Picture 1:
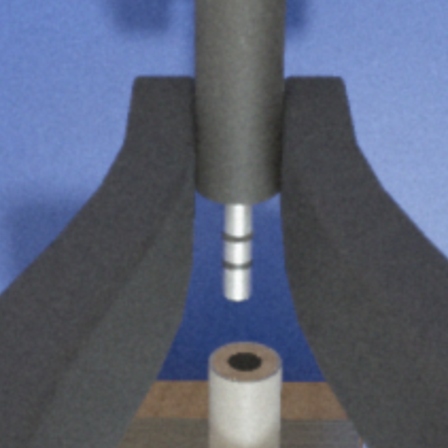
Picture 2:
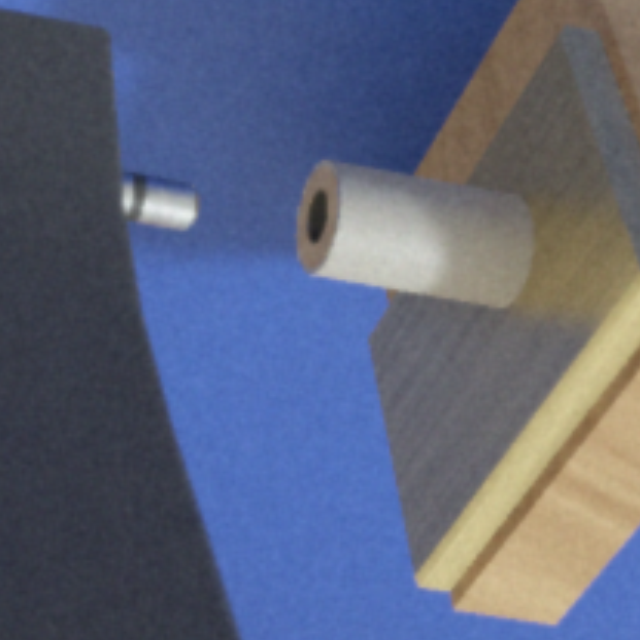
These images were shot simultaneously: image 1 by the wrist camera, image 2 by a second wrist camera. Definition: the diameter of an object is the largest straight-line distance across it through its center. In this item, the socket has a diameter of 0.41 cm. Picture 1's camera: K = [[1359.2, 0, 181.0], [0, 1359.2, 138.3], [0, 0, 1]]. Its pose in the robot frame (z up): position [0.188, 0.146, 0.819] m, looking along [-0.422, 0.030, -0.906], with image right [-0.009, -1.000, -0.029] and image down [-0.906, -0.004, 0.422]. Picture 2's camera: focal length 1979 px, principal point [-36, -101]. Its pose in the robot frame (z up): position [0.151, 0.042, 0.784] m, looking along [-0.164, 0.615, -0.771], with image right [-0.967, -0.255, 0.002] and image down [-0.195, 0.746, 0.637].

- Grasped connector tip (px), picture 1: [236, 295]
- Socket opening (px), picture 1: [245, 362]
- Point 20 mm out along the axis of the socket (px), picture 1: [247, 210]
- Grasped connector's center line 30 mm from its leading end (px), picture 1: [239, 48]
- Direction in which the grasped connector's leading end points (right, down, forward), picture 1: [0.01, 0.91, 0.42]
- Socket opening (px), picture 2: [318, 216]
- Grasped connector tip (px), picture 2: [193, 208]
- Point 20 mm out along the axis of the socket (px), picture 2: [56, 169]
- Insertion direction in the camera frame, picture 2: [0.97, 0.20, 0.16]
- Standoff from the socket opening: 9.3 mm
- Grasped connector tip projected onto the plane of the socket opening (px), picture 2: [313, 229]
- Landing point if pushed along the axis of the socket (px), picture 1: [236, 363]

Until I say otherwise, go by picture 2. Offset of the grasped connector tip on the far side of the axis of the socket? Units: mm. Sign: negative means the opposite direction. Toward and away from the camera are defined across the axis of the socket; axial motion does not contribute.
0.5
